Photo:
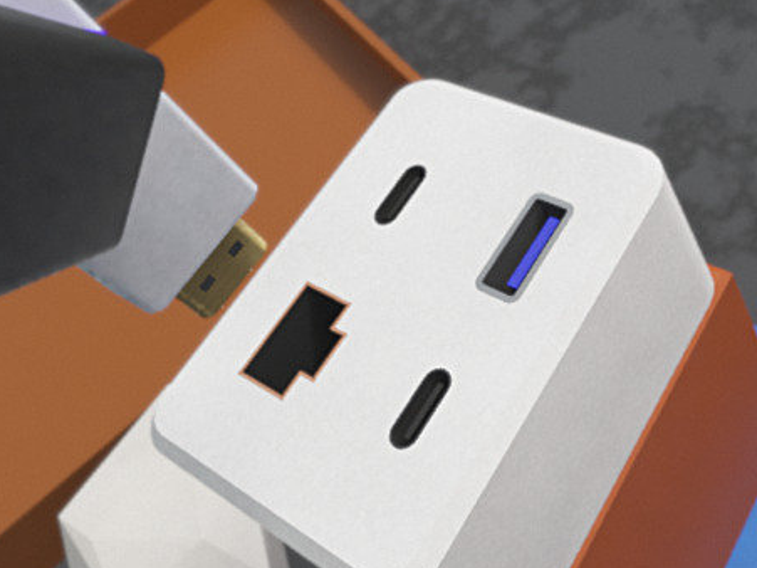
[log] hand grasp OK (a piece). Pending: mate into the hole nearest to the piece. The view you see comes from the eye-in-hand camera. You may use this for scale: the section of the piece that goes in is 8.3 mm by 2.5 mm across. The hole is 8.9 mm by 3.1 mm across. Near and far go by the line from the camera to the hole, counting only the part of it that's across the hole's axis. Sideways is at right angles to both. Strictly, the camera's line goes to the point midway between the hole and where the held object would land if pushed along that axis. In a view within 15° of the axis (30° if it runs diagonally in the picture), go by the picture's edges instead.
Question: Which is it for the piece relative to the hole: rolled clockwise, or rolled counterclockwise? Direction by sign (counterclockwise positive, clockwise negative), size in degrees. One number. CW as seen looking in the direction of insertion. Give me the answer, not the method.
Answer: 0

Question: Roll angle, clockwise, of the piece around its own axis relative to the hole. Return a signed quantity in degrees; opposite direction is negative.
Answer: 0

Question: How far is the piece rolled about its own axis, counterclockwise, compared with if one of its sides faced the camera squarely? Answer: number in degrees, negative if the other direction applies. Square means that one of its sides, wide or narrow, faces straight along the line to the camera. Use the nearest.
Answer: 8

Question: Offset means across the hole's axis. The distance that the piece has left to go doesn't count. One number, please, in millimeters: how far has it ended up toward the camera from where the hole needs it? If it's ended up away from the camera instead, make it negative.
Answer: -5.1 mm

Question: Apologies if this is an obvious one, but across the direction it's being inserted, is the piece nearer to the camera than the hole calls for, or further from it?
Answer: further

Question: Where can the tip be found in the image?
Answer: [234, 279]

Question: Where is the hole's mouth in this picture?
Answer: [420, 407]

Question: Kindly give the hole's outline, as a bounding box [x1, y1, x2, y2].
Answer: [391, 370, 449, 446]

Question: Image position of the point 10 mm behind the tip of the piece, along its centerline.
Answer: [166, 221]

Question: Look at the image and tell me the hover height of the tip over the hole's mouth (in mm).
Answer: 28.4

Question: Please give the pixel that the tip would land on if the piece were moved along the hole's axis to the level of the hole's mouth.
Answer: [378, 399]

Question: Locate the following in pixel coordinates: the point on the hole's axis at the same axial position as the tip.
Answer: [282, 287]
